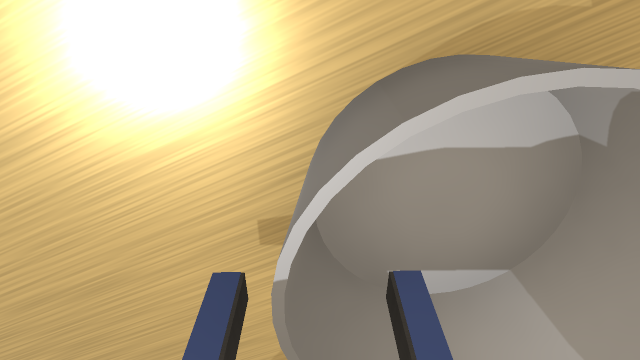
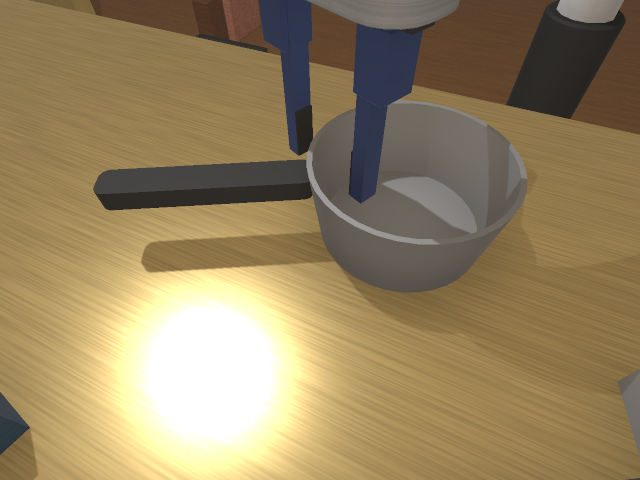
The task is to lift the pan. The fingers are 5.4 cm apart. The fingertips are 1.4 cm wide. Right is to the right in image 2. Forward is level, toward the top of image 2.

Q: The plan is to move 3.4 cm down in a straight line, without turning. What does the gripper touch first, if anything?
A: The pan
